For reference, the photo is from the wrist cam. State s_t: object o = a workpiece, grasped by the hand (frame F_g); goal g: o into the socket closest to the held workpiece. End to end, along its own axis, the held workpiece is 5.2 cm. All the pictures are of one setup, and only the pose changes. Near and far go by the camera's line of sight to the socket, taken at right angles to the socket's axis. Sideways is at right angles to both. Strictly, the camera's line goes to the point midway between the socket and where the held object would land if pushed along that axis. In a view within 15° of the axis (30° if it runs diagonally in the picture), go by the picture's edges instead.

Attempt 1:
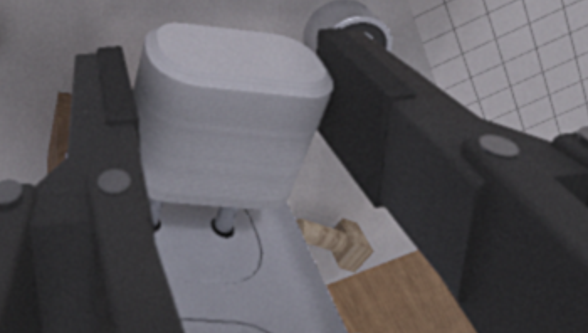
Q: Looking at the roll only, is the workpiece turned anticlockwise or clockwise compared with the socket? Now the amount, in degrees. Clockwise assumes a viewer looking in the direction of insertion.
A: 0 degrees
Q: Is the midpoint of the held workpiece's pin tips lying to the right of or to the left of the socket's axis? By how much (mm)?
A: 0.1 mm left

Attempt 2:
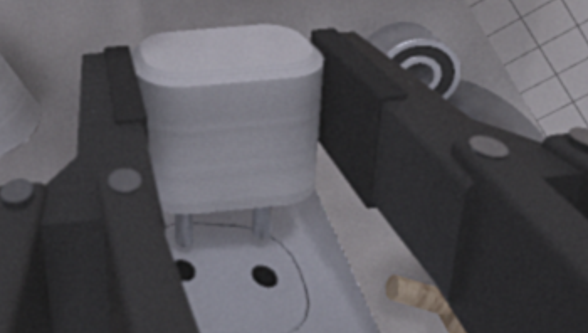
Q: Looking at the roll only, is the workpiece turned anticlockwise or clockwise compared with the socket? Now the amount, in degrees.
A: 7 degrees anticlockwise
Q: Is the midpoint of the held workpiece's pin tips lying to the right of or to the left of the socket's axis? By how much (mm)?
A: 1.1 mm left

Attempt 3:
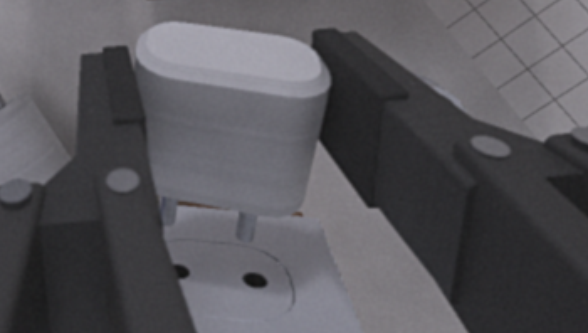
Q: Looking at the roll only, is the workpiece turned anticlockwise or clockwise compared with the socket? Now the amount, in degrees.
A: 1 degree clockwise
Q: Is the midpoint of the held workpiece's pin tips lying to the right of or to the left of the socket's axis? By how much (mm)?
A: 2.7 mm left

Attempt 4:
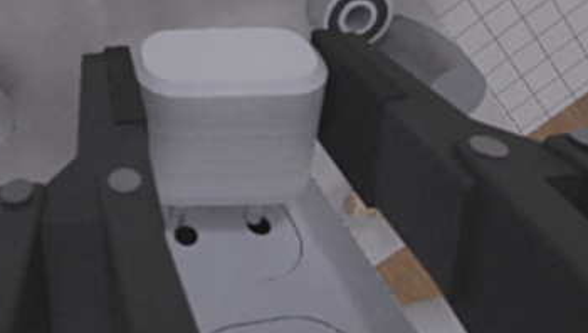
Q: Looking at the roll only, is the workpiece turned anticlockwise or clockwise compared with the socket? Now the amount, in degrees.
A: 8 degrees clockwise
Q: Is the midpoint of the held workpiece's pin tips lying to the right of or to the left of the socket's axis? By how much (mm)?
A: 2.1 mm left

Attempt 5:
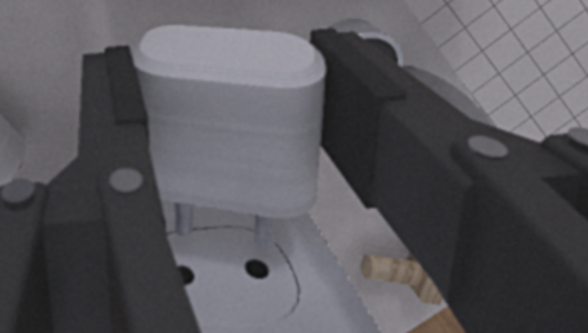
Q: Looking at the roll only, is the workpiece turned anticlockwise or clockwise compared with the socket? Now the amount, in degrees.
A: 20 degrees clockwise
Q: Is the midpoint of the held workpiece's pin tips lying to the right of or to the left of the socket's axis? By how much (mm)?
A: 0.5 mm right

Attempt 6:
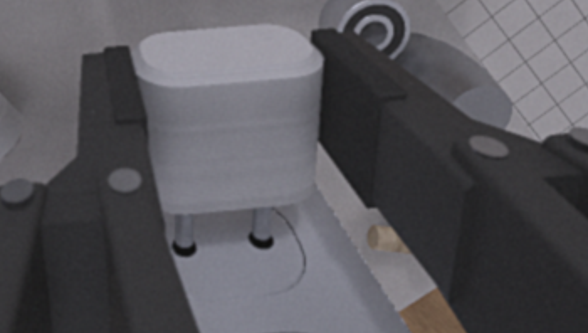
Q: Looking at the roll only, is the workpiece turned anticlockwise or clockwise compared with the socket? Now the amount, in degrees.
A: 0 degrees
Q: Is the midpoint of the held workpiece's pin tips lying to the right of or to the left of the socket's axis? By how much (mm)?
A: 0.0 mm

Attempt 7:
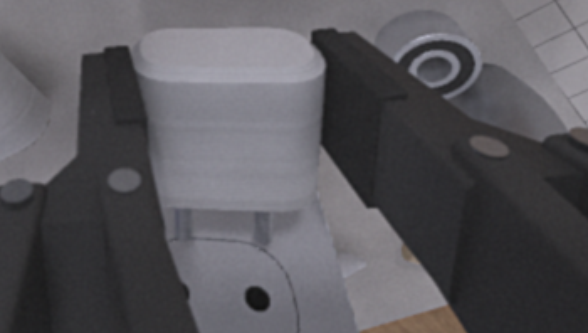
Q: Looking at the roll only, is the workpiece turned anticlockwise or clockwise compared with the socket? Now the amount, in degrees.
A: 0 degrees
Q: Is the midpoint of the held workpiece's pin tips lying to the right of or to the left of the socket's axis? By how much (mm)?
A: 0.7 mm right

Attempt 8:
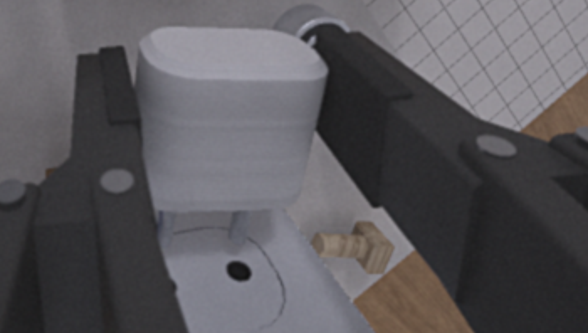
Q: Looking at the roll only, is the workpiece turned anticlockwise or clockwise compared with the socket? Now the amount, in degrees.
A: 3 degrees clockwise
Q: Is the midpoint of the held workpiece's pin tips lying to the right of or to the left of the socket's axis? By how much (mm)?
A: 0.8 mm left
